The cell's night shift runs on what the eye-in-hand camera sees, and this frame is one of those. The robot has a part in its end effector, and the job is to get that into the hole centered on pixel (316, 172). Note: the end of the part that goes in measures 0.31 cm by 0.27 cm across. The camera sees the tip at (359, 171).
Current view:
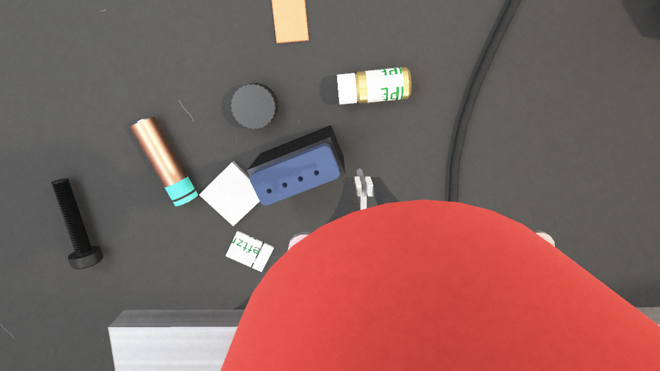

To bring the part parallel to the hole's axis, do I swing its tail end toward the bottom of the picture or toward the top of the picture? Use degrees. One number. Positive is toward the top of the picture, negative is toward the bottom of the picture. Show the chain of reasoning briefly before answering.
Tip at (359, 171)
30 mm back along its center line: (363, 185)
If it were straight, that would be at (363, 188)
The difference has a component of 2.8 px toward the top of the picture
At about 2.15 px/mm, that's 2.8 / 2.15 = 1.3 mm
Its tail end leans asin(1.3 / 30) = 2° that way, so its tip points toward the bottom of the picture
Final answer: -2

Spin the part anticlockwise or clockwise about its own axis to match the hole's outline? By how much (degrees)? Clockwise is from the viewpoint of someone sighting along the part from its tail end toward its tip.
Hard to tell from this view: probably between 9 degrees anticlockwise and 57 degrees anticlockwise. I'd look again from closer, or from another side.

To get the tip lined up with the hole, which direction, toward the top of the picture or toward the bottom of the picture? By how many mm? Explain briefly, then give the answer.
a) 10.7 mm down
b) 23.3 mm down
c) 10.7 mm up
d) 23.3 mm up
Tip at (359, 171), hole at (316, 172)
Gap along the axis ≈ 35.7 mm
Pushed straight in, it lands at (355, 155)
Its miss has a component of 17.3 px toward the top of the picture
Scale that way ≈ 1.61 px/mm
Offset = 17.3 / 1.61 = 10.7 mm
Final answer: a

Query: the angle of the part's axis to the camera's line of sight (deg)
13 degrees

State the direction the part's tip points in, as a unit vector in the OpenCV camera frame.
[0.01, -0.25, 0.97]

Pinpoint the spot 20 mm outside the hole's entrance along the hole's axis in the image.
(314, 182)

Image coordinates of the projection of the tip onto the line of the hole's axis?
(313, 190)
